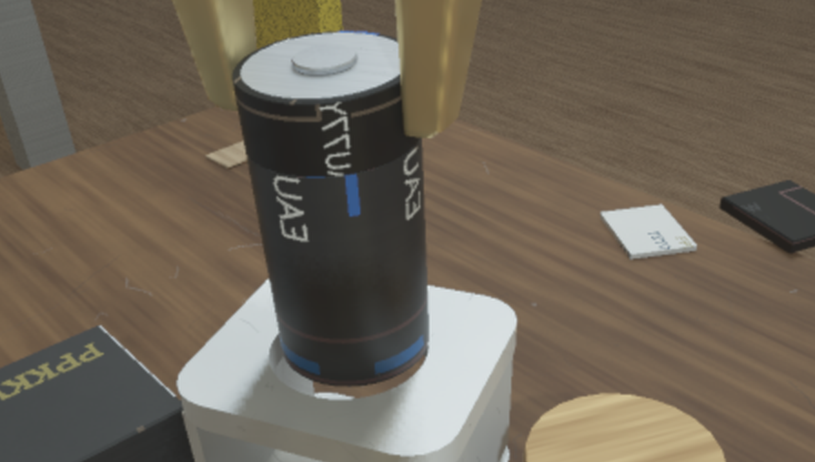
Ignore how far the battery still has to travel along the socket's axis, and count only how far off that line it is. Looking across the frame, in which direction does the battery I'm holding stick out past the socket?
To the right.
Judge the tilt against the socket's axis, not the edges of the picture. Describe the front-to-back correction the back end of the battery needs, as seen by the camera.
Leaning away from the camera
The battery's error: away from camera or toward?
Away from the camera.
